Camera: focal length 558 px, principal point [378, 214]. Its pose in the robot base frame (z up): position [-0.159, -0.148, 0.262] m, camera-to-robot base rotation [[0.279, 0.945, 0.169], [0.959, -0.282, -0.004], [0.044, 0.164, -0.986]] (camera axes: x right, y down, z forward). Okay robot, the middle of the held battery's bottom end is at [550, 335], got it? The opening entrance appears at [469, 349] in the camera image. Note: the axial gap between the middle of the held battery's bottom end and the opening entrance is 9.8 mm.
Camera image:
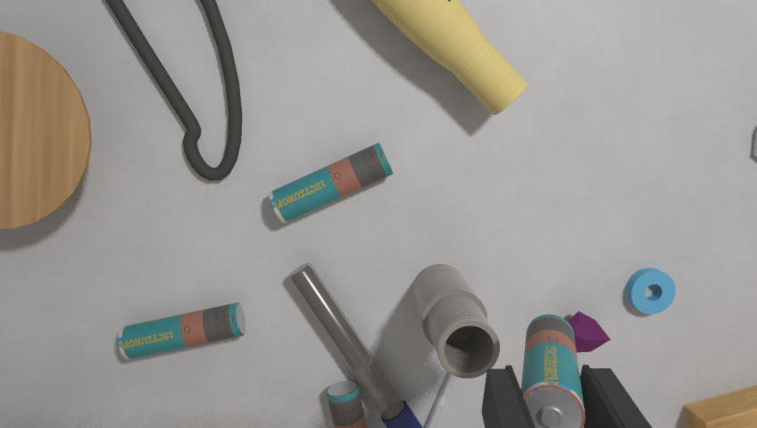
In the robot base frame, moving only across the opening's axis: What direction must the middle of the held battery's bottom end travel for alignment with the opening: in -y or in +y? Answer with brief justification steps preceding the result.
Move right ≈ -23.1 mm, along [0.28, 0.96, 0.00]
Move down in the image ≈ 8.2 mm, along [0.96, -0.28, 0.00]
y: -23.1 × 0.96 + 8.2 × -0.28 = -24.5 mm
Answer: -y
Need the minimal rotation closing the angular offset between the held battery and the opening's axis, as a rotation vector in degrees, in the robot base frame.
[-18, 6, 0]
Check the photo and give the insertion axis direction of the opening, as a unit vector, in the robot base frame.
[0.00, 0.00, -1.00]
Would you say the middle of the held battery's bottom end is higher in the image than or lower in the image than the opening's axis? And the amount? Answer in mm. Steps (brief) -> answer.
Tip at [550, 335], opening at [469, 349]
Gap along the axis ≈ 9.8 mm
Pushed straight in, it lands at [539, 324]
Its miss has a component of 23.8 px up in the image
Scale that way ≈ 2.89 px/mm
Offset = 23.8 / 2.89 = 8.2 mm
Answer: 8.2 mm higher
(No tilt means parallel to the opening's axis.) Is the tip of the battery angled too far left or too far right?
Too far right
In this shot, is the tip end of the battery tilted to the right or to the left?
It's tilted to the right.
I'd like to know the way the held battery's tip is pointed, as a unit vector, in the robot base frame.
[0.10, 0.31, -0.95]
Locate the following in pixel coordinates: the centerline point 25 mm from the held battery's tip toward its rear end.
[550, 369]
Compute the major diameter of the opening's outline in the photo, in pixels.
50
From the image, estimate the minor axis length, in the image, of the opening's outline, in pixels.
47
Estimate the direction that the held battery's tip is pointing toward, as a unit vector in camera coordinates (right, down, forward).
[0.28, -0.15, 0.95]
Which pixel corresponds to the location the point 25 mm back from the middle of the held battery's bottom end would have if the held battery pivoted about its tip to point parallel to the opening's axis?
[582, 371]
